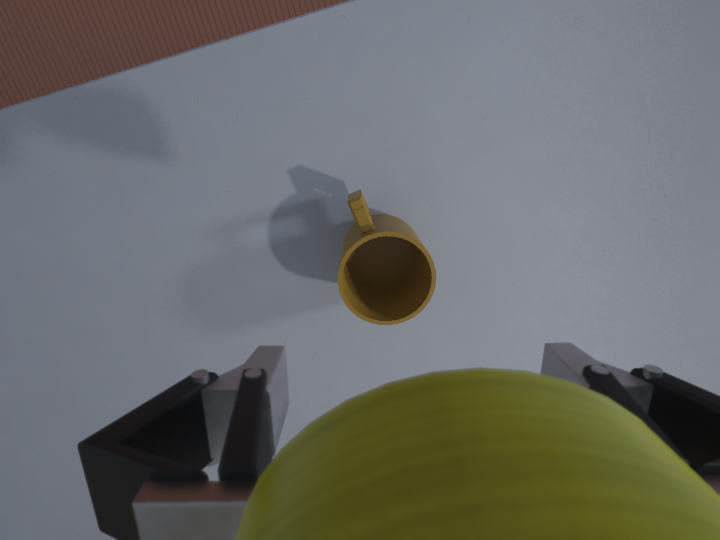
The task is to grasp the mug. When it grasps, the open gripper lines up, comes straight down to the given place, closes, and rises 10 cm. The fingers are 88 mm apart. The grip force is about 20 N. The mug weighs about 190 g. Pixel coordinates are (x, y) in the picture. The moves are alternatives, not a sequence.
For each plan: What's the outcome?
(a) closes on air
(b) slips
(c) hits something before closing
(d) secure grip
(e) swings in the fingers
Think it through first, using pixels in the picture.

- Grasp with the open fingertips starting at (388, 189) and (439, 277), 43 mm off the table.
Way in: clear.
The fingers overlap it by 38 mm from their tips.
They meet a corner or a slope.
That's too steep for friction to hold.
Answer: b

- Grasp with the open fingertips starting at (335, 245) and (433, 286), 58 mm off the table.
Way in: clear.
The fingers overlap it by 23 mm from their tips.
Width at the pads: 75 mm
Once gripped, the pads press on it head-on.
Weight: about 190 g
Center of mass: (380, 257), 3 mm horizontally from the middle of where it's gripped
The pads can hold that.
Answer: d

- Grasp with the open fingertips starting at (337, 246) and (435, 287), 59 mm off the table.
Way in: clear.
The fingers overlap it by 21 mm from their tips.
Width at the pads: 75 mm
Once gripped, the pads press on it head-on.
Weight: about 190 g
Center of mass: (380, 257), 3 mm horizontally from the middle of where it's gripped
The pads can hold that.
Answer: d

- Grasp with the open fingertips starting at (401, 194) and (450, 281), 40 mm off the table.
Way in: clear.
The fingers overlap it by 40 mm from their tips.
They meet a corner or a slope.
That's too steep for friction to hold.
Answer: b

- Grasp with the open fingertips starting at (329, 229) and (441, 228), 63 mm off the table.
Way in: clear.
The fingers overlap it by 18 mm from their tips.
Width at the pads: 57 mm
Once gripped, the pads press on it head-on.
Weight: about 190 g
Center of mass: (380, 257), 27 mm horizontally from the middle of where it's gripped
The pads can hold that.
Answer: d
